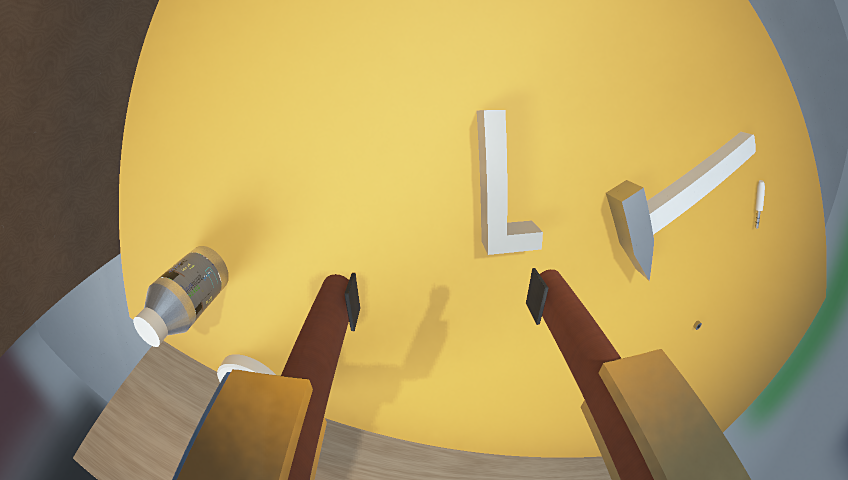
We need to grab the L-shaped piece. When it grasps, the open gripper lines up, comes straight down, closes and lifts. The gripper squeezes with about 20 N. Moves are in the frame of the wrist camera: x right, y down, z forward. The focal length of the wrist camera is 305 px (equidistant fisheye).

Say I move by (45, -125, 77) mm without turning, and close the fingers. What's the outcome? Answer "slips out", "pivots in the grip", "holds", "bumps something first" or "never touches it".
never touches it

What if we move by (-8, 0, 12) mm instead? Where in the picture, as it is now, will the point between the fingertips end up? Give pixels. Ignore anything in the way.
(424, 285)

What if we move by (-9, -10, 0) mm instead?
(422, 264)

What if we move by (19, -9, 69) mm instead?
(468, 255)

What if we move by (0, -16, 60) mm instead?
(438, 245)
